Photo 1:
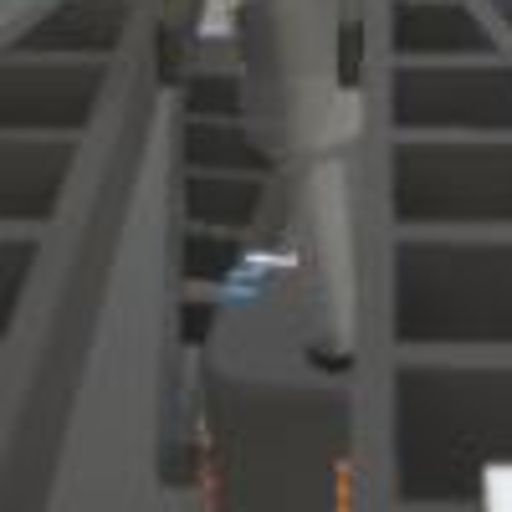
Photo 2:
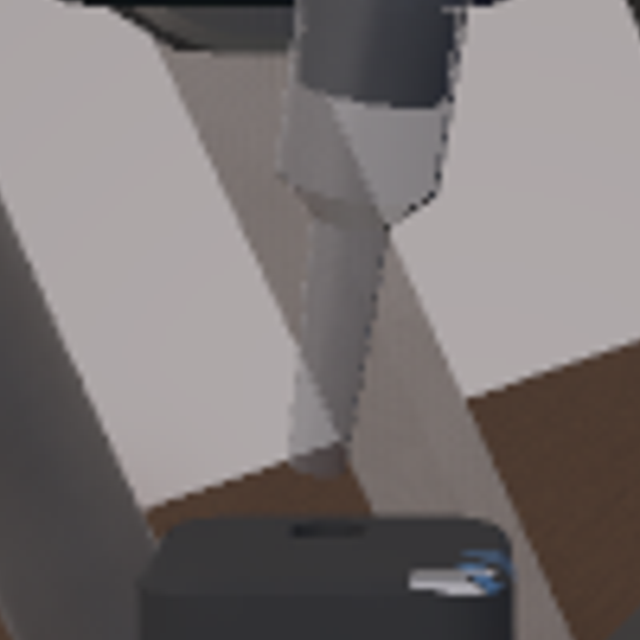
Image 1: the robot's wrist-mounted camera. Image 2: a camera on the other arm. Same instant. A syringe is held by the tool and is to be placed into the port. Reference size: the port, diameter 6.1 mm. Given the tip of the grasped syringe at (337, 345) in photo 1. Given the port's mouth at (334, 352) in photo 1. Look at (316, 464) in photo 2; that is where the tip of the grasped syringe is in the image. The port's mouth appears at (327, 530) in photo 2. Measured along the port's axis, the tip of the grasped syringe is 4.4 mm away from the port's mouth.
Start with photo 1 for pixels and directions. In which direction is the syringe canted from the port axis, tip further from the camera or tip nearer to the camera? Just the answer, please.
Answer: Nearer

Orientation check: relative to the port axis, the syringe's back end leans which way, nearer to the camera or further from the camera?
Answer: Further

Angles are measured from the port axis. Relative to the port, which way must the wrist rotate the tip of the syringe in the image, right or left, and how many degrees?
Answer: Left, 7 degrees

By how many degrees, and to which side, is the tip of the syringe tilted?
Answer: 7° to the right

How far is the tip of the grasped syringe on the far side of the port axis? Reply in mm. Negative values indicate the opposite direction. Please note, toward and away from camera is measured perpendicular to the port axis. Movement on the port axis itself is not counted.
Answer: -4.2

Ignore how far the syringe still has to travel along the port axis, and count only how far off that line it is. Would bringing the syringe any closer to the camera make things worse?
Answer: Yes

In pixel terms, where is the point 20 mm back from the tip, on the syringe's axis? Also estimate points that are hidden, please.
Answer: (311, 156)

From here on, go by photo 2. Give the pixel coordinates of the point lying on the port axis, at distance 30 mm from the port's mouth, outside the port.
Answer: (321, 132)

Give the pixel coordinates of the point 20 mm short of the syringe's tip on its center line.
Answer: (352, 217)

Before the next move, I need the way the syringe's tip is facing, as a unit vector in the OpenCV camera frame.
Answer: [-0.16, 0.90, 0.41]

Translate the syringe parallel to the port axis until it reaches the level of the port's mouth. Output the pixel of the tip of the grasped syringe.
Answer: (317, 519)

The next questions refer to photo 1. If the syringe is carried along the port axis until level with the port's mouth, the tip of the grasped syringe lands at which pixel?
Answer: (337, 380)
